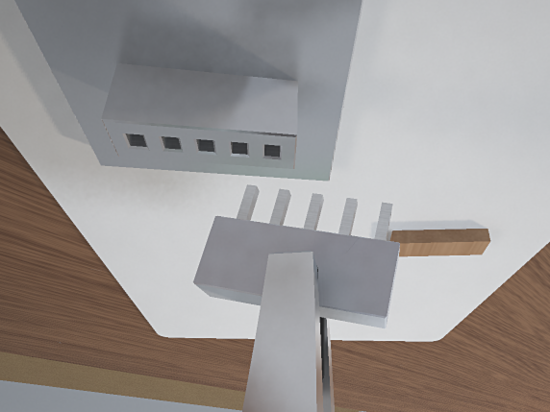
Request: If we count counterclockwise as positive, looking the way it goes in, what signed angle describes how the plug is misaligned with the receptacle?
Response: 13°
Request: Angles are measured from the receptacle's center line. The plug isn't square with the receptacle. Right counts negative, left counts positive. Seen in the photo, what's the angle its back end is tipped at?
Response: 12°
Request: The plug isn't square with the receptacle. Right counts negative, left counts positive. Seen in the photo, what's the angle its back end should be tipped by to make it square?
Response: -12°
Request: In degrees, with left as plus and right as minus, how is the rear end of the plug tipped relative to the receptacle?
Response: +12°
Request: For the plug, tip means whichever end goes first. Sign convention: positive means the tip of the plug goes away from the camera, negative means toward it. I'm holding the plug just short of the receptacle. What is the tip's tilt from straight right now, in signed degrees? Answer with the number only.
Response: -10
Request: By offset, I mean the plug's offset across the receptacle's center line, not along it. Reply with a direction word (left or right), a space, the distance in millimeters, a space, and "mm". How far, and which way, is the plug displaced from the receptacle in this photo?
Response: right 26.9 mm
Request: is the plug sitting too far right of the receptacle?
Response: yes
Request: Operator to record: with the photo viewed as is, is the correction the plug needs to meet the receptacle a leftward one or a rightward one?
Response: Leftward
